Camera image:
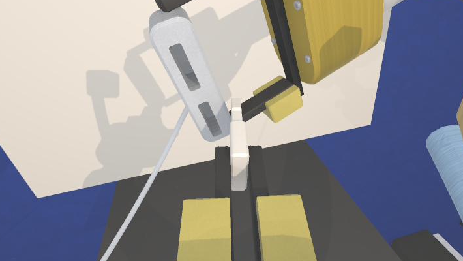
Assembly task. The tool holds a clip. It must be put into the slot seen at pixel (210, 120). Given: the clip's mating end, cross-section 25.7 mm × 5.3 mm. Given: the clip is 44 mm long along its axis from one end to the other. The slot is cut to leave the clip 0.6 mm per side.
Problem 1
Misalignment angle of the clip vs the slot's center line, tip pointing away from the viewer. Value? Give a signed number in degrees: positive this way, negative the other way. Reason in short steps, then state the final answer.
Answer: Tip at (235, 113)
30 mm back along its center line: (237, 152)
If it were straight, that would be at (251, 145)
The difference has a component of 2.4 px away from the viewer
At about 1.39 px/mm, that's 2.4 / 1.39 = 1.7 mm
Its back end leans asin(1.7 / 30) = 3° that way, so its tip points toward the viewer
So: -3
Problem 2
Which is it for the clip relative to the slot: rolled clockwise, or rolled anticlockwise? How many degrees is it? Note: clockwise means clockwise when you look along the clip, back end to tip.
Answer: clockwise, 17°
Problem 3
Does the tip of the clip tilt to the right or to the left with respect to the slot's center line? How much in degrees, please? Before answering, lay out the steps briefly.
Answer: Tip at (235, 113)
30 mm back along its center line: (237, 152)
If it were straight, that would be at (251, 145)
The difference has a component of 14.6 px to the left
At about 1.96 px/mm, that's 14.6 / 1.96 = 7.4 mm
Its back end leans asin(7.4 / 30) = 14° that way, so its tip points to the right
So: right, 14°
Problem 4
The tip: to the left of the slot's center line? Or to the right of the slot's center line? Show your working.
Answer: Tip at (235, 113), slot at (210, 120)
Gap along the axis ≈ 4.0 mm
Pushed straight in, it lands at (233, 109)
Its miss has a component of 25.3 px to the right
Scale that way ≈ 1.66 px/mm
Offset = 25.3 / 1.66 = 15.2 mm
So: right
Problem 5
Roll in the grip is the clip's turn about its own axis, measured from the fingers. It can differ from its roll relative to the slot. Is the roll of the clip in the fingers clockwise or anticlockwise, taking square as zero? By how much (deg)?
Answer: 0°
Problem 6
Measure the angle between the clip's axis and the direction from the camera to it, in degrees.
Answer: 42°
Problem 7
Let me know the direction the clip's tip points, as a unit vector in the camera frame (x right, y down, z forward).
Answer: [-0.08, -0.70, 0.71]
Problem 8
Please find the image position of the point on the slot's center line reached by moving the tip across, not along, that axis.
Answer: (211, 124)
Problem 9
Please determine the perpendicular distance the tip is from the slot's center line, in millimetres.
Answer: 15.2 mm
